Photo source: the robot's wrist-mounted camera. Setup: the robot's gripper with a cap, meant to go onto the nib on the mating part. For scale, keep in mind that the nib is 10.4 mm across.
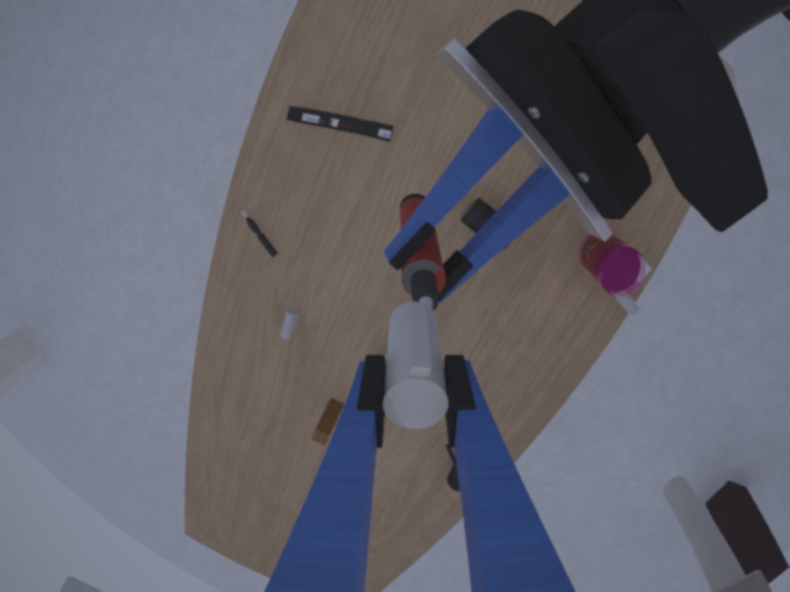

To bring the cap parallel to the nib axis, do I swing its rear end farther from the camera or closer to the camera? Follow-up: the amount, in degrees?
10° farther
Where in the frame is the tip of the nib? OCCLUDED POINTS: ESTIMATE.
(427,319)
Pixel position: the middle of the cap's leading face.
(413,322)
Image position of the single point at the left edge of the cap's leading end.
(390,324)
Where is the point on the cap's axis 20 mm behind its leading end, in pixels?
(414,353)
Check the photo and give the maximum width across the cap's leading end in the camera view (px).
46
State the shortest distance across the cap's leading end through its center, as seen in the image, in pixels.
41
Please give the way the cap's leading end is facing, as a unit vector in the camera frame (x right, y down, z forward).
[0.02, -0.40, 0.92]
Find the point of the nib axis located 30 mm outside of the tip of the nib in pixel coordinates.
(433,383)
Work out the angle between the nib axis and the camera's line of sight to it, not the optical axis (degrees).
37
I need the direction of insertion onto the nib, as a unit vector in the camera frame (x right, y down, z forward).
[-0.01, -0.56, 0.83]
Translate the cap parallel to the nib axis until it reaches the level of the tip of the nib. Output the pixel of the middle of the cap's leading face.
(413,319)
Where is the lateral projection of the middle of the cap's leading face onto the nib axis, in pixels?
(427,322)
